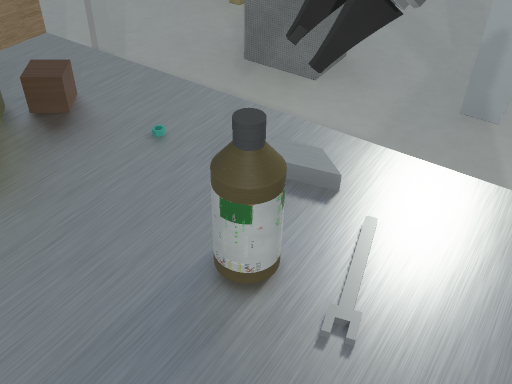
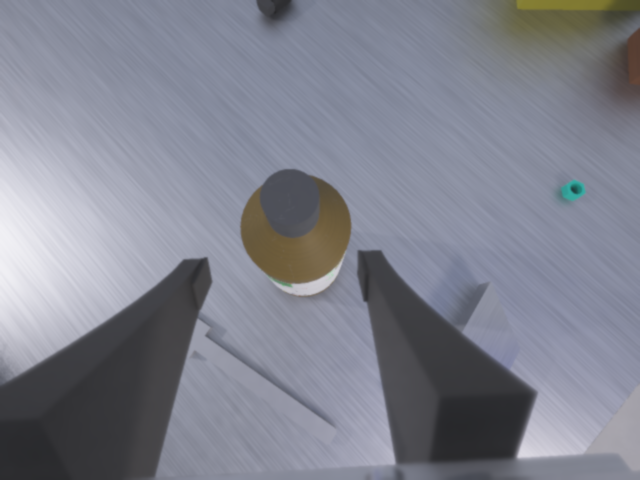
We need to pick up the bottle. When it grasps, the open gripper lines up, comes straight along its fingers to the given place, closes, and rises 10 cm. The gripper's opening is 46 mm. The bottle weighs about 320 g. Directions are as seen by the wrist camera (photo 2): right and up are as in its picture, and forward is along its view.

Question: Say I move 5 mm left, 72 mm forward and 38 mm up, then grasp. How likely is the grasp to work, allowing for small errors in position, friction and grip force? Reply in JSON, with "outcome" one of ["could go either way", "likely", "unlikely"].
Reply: {"outcome": "likely"}

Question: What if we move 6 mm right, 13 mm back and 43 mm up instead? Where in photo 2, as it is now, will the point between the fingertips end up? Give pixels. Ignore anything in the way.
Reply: (300, 114)

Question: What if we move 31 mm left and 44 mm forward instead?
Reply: (222, 258)
